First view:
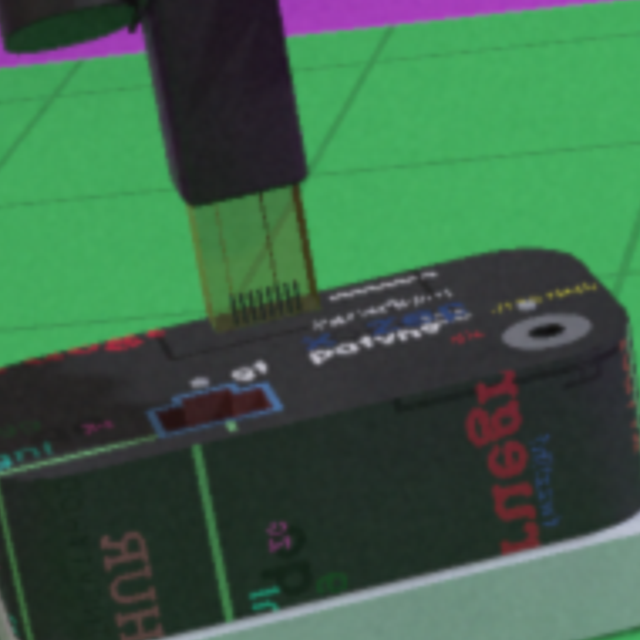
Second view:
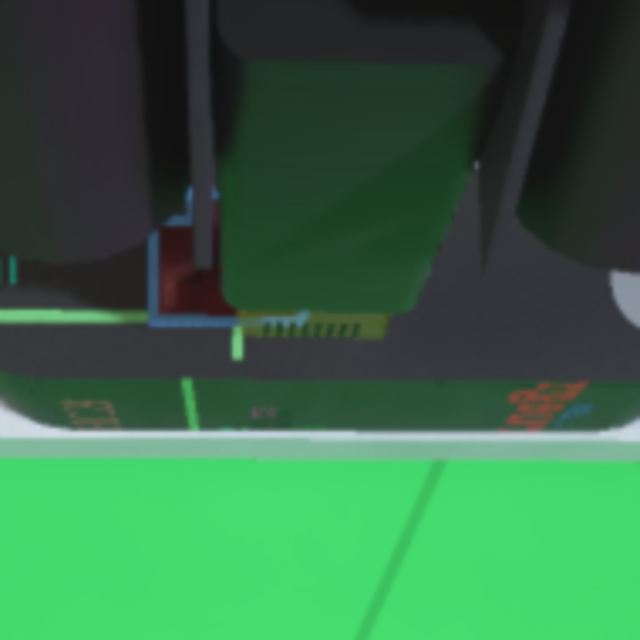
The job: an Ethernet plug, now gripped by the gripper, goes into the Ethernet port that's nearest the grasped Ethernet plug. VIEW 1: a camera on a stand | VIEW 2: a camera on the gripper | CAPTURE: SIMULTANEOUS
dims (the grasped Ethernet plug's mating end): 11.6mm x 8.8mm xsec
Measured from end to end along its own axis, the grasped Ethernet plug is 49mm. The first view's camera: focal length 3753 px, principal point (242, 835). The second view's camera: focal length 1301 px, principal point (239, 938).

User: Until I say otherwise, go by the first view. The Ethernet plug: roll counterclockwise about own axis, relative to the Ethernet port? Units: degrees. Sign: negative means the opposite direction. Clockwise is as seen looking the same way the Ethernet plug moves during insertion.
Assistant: -1
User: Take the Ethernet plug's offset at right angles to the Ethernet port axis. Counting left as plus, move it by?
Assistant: 7.3 mm
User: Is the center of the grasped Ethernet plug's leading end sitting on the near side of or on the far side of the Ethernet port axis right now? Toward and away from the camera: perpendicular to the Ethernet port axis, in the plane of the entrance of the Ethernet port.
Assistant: Near side
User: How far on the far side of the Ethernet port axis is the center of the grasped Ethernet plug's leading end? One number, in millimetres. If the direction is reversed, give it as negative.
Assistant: -4.4
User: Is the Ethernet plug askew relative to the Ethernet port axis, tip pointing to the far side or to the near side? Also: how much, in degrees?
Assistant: 0°
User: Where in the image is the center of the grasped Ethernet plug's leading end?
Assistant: (263, 313)
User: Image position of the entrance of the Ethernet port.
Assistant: (214, 410)
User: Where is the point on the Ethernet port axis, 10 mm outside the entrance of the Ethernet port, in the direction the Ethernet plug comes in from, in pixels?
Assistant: (198, 326)
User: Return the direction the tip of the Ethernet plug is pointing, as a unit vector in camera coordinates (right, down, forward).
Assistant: [0.17, 0.87, 0.46]
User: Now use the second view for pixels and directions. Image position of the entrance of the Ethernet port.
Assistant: (228, 271)
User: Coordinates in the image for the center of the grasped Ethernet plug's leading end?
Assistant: (310, 293)
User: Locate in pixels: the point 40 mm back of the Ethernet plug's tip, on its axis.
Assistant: (353, 34)
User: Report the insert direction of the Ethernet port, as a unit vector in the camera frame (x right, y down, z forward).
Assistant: [0.00, -0.17, 0.99]
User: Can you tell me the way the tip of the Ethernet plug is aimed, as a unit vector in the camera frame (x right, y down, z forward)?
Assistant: [0.00, -0.17, 0.99]
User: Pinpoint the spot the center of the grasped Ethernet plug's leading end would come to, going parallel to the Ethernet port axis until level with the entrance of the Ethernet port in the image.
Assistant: (303, 335)
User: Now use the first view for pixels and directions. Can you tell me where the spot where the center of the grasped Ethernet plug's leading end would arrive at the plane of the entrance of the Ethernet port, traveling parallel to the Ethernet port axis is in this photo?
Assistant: (281, 412)
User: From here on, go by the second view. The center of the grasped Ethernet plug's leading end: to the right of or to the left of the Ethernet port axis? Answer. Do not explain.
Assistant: Right
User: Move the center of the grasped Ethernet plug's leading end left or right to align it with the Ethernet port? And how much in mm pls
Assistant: Left, 6.9 mm
